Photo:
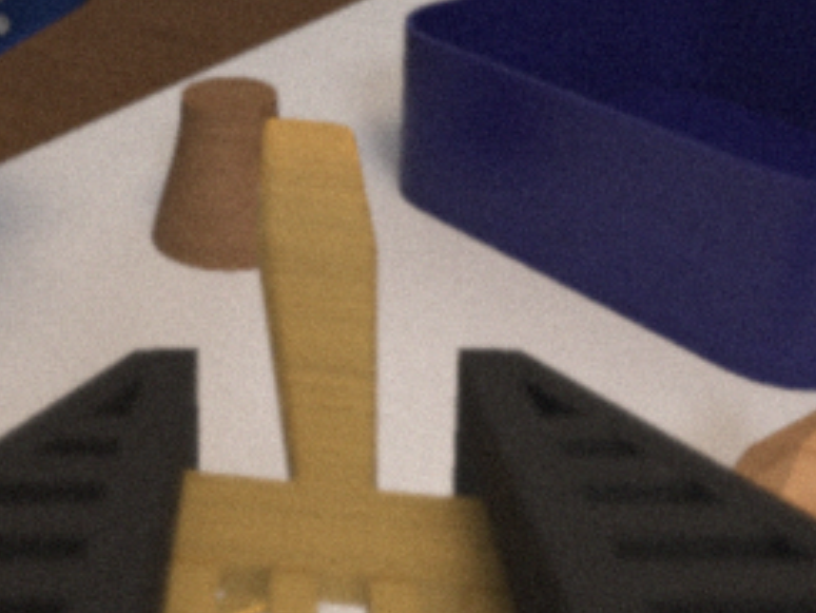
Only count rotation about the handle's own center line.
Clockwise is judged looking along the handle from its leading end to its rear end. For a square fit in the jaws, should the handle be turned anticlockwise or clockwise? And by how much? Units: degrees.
6° clockwise
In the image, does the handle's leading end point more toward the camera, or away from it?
Away
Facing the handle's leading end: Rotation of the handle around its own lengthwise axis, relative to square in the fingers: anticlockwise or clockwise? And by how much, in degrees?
6° anticlockwise
